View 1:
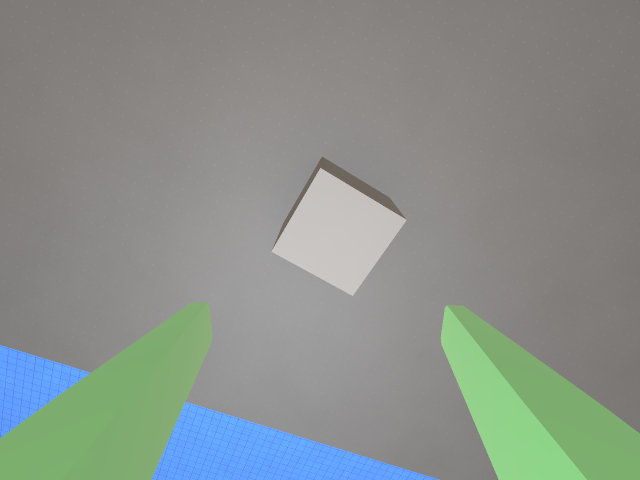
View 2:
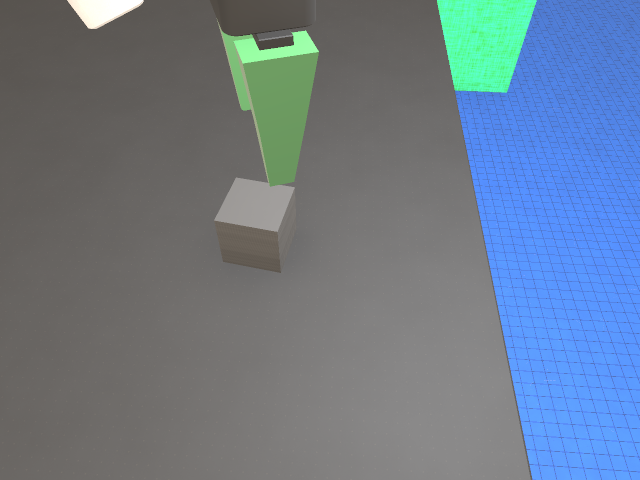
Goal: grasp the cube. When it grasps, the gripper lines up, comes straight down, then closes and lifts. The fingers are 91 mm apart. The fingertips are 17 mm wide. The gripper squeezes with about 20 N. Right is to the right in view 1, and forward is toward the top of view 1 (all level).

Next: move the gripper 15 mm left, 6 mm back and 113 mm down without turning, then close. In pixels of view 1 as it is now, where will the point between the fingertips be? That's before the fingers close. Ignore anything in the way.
[305, 239]

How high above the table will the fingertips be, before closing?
11 mm

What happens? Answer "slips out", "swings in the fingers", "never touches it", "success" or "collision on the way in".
collision on the way in
